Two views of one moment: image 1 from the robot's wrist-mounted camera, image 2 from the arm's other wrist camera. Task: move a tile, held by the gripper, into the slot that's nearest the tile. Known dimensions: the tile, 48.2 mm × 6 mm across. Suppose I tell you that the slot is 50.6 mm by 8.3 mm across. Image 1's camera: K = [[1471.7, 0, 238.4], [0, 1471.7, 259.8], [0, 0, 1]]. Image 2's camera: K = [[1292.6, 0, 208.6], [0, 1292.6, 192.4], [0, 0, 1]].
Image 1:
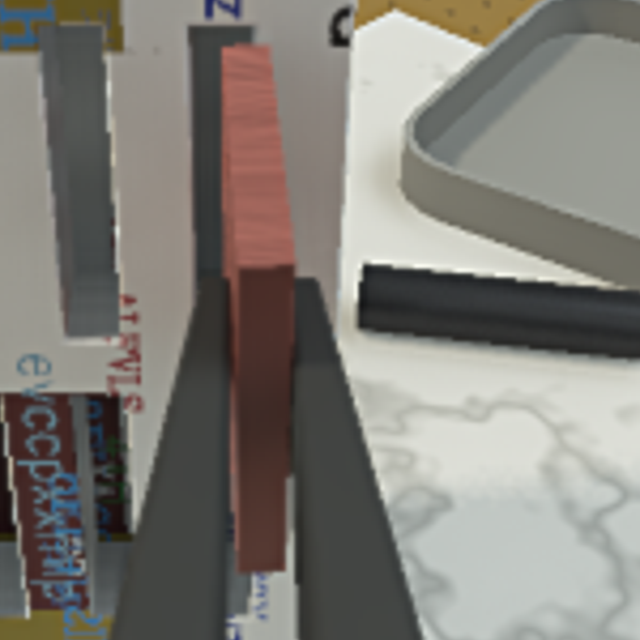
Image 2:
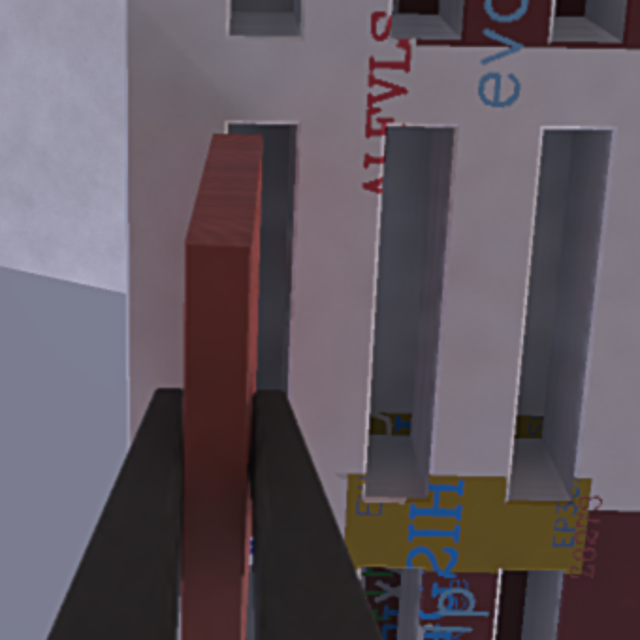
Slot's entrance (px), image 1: (222, 196)
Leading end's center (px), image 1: (245, 201)
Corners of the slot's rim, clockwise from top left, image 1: (188, 27), (254, 27), (252, 340), (195, 340)
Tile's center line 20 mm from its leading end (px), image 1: (252, 297)
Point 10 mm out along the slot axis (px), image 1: (222, 239)
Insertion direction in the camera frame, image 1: [0.00, -0.59, 0.81]
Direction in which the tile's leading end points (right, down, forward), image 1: [-0.04, -0.62, 0.78]
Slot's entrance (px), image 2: (257, 319)
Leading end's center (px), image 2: (233, 322)
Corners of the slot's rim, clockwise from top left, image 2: (228, 124), (297, 125), (284, 497), (221, 495)
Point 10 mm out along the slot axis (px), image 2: (259, 352)
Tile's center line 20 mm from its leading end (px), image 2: (226, 387)
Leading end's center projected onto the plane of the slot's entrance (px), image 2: (233, 318)
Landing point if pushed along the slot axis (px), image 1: (244, 196)
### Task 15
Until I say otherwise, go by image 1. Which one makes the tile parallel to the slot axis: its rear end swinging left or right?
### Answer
Left
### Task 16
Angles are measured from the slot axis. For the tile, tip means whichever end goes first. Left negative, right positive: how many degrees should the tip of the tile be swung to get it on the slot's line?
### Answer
3°
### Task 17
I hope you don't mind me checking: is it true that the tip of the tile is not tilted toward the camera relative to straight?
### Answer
No
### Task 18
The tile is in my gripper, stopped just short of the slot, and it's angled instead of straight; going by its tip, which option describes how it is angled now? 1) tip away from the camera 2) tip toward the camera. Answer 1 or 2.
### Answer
2
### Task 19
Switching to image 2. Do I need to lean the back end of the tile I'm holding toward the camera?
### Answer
No.
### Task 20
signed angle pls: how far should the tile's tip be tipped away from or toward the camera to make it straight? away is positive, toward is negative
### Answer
-2°
